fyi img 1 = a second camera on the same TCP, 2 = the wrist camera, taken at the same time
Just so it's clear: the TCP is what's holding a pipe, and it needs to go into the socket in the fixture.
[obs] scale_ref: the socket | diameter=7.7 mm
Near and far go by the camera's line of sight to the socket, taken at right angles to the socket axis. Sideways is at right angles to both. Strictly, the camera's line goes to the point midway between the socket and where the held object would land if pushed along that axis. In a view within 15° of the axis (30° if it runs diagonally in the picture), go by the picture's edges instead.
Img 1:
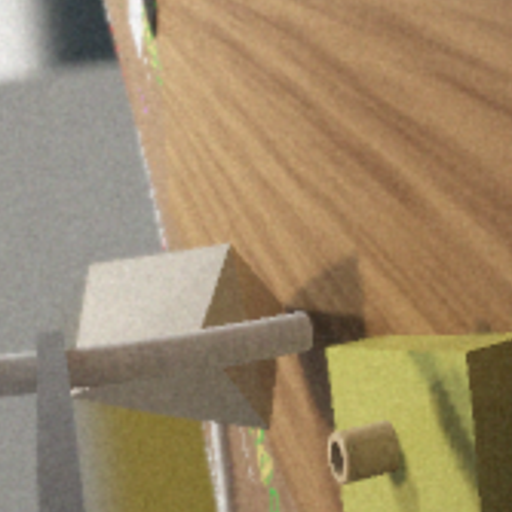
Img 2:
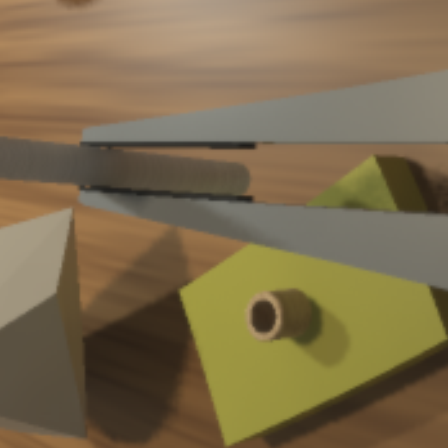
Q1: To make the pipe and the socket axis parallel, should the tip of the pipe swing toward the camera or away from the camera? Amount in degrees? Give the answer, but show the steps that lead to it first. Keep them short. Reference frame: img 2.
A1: Tip at [237, 179]
50 mm back along its center line: [82, 165]
If it were straight, that would be at [70, 174]
The difference has a component of 11.5 px toward the camera
At about 3.42 px/mm, that's 11.5 / 3.42 = 3.4 mm
Its tail end leans asin(3.4 / 50) = 4° that way, so its tip points away from the camera
=> Toward, 4°

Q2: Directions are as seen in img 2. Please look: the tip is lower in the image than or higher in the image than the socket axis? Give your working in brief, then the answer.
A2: Tip at [237, 179], socket at [263, 316]
Gap along the axis ≈ 7.4 mm
Pushed straight in, it lands at [257, 180]
Its miss has a component of 137.0 px up in the image
Scale that way ≈ 4.47 px/mm
Offset = 137.0 / 4.47 = 30.6 mm
=> Higher
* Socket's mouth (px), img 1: [337, 458]
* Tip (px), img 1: [305, 331]
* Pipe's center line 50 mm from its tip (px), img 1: [31, 373]
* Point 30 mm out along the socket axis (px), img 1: [191, 488]
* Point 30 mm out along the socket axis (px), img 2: [174, 327]
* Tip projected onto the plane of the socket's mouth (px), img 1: [341, 323]

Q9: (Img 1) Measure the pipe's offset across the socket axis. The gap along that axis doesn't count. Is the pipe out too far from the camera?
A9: No

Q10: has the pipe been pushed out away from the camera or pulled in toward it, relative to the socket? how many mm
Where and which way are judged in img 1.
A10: pulled in toward the camera, 16.2 mm
